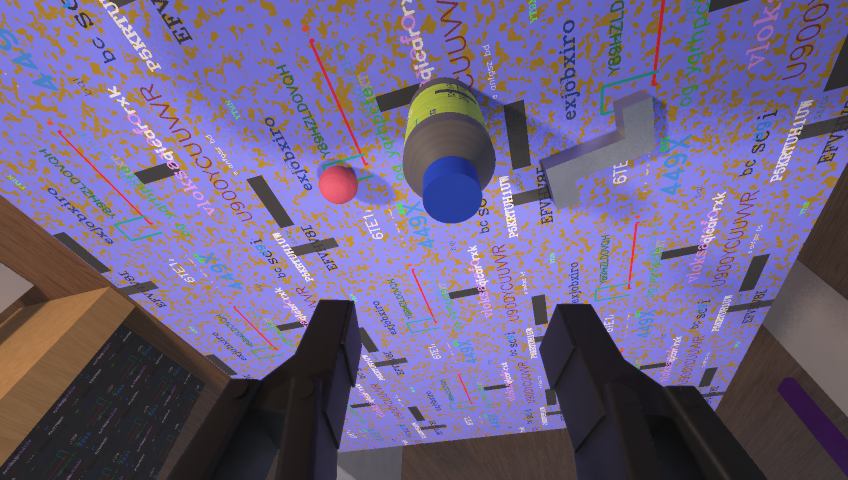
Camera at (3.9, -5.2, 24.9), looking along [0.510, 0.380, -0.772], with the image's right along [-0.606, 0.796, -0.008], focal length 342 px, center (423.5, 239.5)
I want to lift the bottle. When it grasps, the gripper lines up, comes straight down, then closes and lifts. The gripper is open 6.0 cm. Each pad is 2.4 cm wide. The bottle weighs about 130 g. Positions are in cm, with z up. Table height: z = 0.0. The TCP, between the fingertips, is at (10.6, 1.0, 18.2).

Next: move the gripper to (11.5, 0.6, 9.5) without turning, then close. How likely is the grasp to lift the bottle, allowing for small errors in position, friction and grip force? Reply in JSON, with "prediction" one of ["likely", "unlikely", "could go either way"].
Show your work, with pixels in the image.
Open fingertips: (370, 193) and (484, 195)
Their height above the table: 9.5 cm
Way in: clear.
The fingers overlap it by 1.8 cm from their tips.
Width at the pads: 2.9 cm
Once gripped, the pads press on it about 25° from head-on.
Weight: about 130 g
Center of mass: (446, 142), 0.5 cm horizontally from the middle of where it's gripped
The pads can hold that.
Answer: {"prediction": "likely"}
